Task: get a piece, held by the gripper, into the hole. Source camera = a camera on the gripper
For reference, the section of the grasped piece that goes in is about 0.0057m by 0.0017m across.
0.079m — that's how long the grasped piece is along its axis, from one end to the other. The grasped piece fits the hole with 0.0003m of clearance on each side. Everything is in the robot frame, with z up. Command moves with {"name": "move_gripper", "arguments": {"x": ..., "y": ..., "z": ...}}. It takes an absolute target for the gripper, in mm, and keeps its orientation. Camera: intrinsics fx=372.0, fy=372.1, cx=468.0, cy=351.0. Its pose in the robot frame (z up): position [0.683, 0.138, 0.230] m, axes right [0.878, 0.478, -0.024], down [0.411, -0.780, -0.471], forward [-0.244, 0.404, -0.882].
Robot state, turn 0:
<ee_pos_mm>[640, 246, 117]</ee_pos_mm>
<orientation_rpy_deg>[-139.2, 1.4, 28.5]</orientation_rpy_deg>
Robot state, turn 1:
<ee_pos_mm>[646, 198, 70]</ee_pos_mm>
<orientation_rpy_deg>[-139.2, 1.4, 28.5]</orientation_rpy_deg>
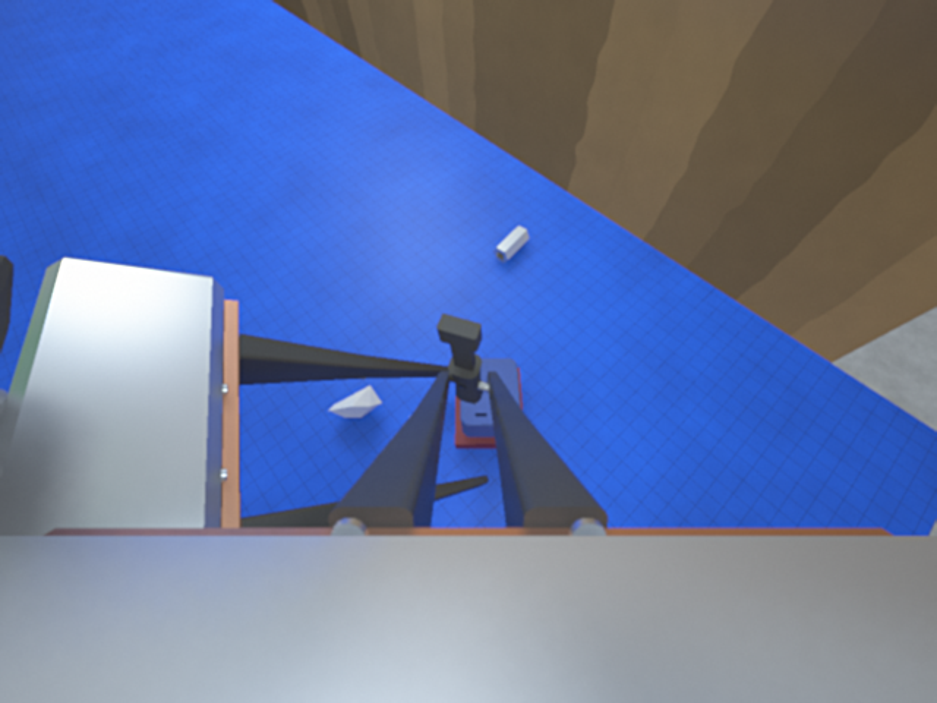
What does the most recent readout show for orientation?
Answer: [-139.2, 1.4, 28.5]

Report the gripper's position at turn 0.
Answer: [640, 246, 117]

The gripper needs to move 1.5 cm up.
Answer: {"name": "move_gripper", "arguments": {"x": 646, "y": 198, "z": 85}}

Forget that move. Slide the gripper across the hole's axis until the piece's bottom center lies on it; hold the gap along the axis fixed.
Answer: {"name": "move_gripper", "arguments": {"x": 652, "y": 197, "z": 70}}
